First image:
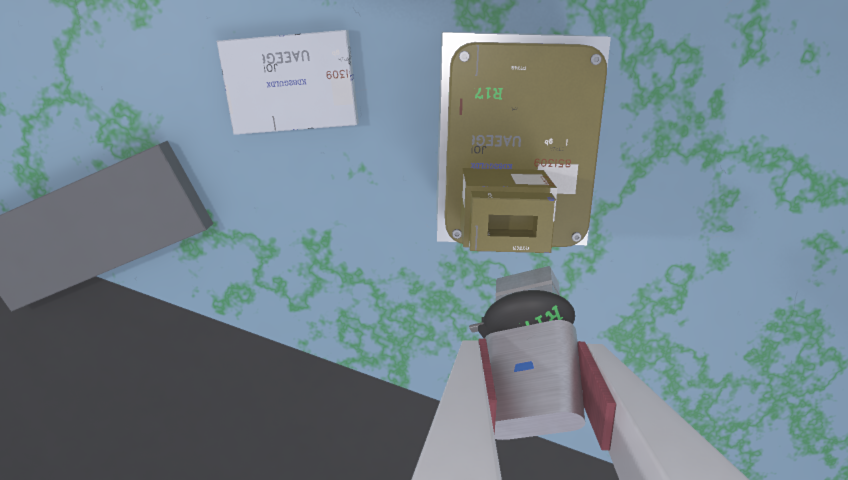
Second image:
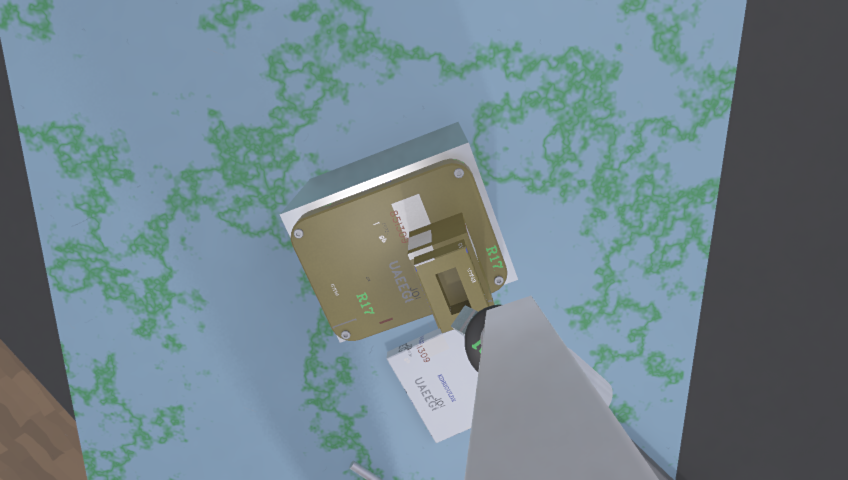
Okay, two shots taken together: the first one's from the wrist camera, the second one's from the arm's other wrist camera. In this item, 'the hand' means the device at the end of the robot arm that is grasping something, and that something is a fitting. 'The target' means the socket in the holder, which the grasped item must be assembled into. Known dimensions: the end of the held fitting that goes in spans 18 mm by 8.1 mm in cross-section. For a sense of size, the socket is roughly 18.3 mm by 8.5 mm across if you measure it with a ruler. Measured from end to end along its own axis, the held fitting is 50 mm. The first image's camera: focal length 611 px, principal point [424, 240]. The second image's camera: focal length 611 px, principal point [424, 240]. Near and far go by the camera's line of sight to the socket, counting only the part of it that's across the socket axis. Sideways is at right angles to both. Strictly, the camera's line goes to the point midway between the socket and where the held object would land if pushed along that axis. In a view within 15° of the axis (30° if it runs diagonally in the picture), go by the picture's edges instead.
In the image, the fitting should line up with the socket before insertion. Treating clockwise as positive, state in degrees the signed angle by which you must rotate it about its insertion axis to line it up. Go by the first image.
+27°
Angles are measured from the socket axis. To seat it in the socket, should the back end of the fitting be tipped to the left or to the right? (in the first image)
right
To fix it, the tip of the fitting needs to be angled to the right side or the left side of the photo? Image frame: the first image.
It needs to be angled to the left side.
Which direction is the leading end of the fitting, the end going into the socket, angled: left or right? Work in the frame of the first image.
right
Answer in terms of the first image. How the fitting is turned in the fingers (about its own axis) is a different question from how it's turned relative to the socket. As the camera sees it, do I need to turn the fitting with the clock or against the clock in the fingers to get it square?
with
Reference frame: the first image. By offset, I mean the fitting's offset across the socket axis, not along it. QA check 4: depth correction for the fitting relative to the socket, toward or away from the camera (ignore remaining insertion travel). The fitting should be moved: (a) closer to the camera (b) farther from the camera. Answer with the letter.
a
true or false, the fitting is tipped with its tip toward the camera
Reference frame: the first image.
true
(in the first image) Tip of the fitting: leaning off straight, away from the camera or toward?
Toward
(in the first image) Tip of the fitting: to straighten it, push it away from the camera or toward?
Away
